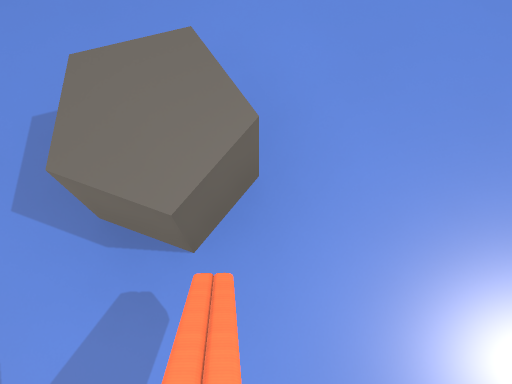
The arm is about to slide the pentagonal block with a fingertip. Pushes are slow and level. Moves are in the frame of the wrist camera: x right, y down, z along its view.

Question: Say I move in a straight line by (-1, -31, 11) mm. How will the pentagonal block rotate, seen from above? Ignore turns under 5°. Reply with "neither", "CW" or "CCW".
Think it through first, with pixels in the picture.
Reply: The push goes from (215, 288) to (215, 159).
In the picture, it goes mostly up.
The center of mass is at (162, 147). Projected to the push's height, it's at (151, 121).
The push's line passes right of the center of mass.
Pushing up, right of the center of mass, turns it counterclockwise.
Answer: CCW

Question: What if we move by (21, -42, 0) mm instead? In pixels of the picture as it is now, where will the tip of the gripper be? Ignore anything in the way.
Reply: (302, 109)
